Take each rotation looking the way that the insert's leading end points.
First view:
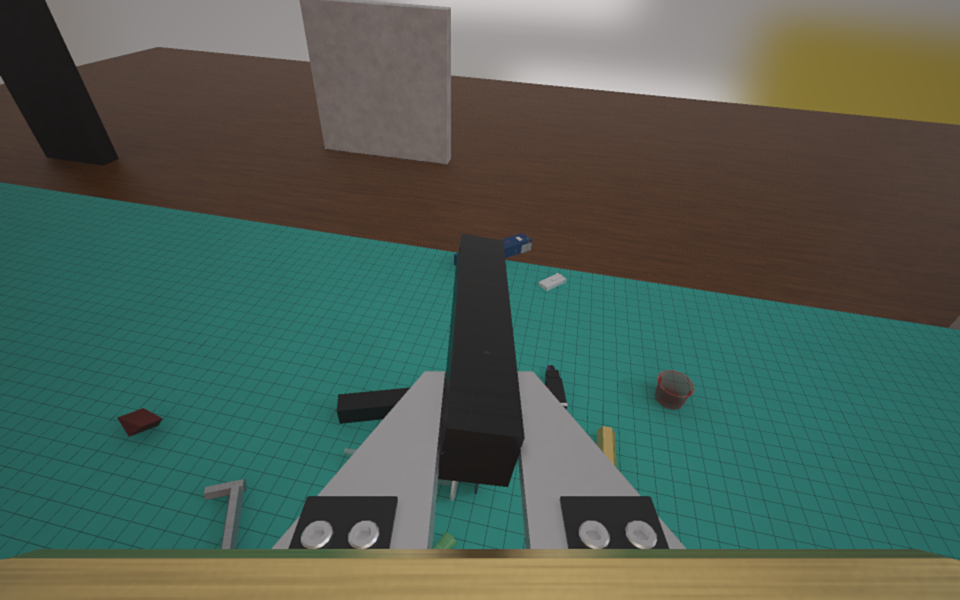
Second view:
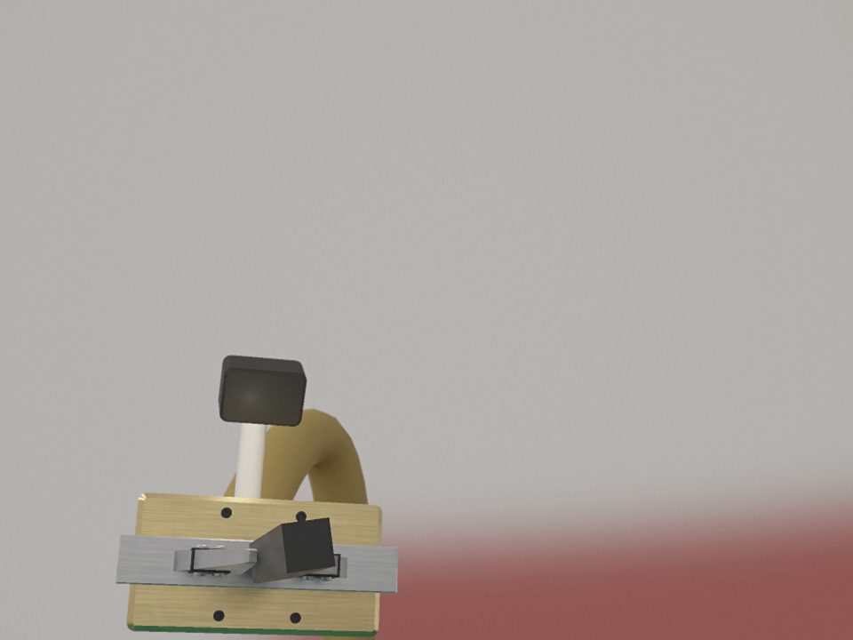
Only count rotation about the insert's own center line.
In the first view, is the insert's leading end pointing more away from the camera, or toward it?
away
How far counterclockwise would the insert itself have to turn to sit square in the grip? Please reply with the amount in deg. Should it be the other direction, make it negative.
+10
